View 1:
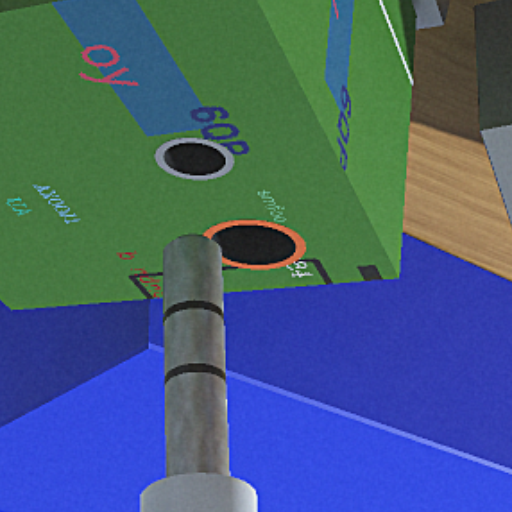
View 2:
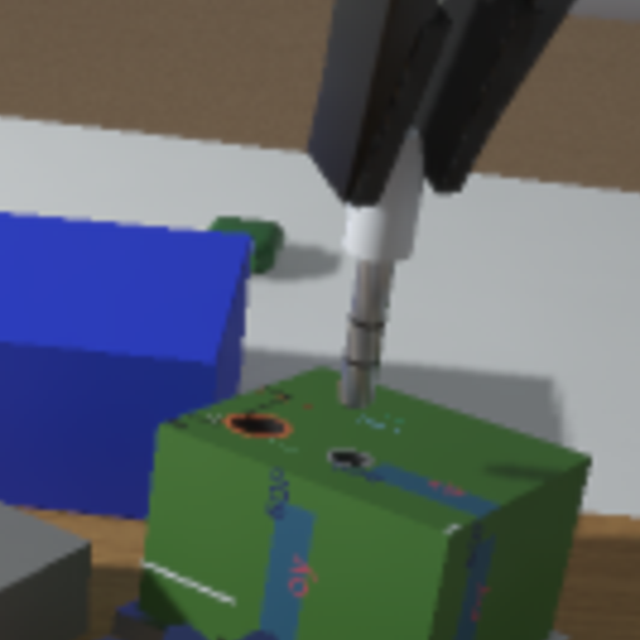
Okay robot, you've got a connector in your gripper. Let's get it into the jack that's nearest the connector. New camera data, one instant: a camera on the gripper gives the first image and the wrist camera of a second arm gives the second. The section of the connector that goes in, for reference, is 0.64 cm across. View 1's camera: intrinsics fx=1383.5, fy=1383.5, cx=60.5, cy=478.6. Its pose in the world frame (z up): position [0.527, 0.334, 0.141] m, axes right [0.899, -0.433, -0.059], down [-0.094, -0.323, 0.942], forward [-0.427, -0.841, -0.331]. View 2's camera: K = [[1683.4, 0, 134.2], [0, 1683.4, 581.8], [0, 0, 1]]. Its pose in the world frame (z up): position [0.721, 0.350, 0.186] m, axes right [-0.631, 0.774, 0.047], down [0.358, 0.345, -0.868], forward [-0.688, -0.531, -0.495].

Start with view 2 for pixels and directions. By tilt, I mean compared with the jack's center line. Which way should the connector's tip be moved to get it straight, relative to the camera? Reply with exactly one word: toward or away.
toward
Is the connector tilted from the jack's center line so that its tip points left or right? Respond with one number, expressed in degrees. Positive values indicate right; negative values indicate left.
0.7
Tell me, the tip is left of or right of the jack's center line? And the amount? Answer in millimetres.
left, 0.7 mm
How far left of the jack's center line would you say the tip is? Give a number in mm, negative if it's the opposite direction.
0.7
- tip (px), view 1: (191, 245)
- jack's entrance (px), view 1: (194, 159)
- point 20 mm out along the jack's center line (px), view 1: (174, 324)
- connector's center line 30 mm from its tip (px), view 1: (198, 497)
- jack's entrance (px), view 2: (349, 458)
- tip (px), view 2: (355, 403)
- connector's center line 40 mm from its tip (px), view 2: (387, 192)
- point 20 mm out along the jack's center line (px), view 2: (367, 353)
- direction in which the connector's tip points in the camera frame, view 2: [-0.05, 0.81, 0.59]
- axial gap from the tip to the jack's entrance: 10.6 mm
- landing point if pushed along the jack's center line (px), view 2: (346, 458)
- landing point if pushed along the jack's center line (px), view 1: (201, 160)
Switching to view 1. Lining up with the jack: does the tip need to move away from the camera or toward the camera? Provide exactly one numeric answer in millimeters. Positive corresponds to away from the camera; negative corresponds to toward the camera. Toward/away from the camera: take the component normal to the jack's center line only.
-0.1
